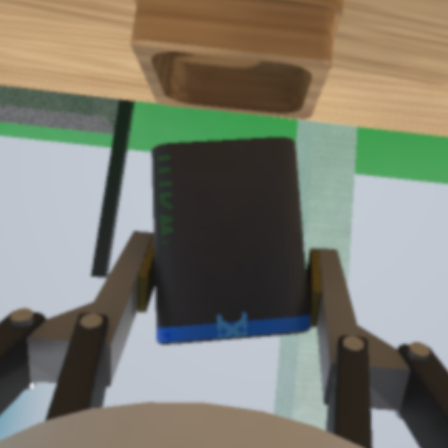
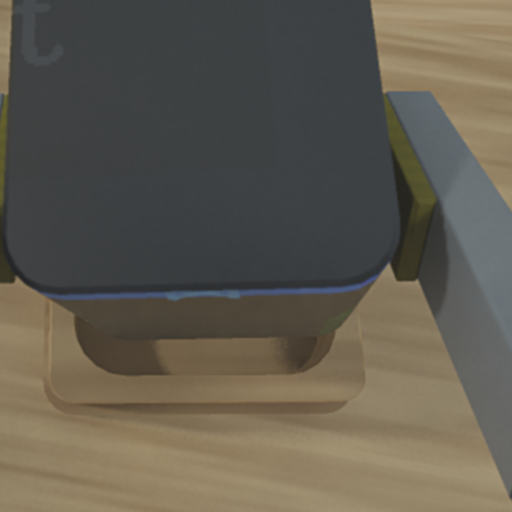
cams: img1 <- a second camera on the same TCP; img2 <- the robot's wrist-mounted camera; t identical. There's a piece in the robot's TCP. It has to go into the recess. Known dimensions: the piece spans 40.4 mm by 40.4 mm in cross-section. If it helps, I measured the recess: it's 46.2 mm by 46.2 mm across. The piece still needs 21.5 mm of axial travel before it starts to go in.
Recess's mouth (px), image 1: (232, 86)
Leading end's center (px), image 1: (225, 154)
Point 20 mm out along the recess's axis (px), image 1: (225, 148)
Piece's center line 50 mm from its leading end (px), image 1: (234, 326)
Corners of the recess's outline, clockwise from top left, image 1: (146, 48), (316, 66), (299, 115), (167, 102)
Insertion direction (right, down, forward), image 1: [0.09, -0.97, 0.24]
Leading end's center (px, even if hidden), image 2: (214, 207)
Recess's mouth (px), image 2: (201, 240)
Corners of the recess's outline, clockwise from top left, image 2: (75, 120), (316, 119), (341, 374), (73, 376)
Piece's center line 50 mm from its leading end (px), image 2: (189, 103)
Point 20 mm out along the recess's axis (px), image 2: (213, 218)
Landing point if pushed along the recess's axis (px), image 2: (201, 233)
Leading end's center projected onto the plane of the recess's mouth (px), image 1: (233, 87)

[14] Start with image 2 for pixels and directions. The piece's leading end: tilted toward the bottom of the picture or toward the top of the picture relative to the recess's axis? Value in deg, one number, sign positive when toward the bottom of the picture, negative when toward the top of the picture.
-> 0.8

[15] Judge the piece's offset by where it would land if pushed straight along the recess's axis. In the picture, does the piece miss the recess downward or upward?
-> It misses upward in the picture.

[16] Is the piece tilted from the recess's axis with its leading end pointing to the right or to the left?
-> Right

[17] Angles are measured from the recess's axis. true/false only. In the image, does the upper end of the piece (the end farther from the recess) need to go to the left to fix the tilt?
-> false

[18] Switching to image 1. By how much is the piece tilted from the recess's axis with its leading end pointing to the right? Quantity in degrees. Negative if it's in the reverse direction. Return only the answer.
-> -9.3
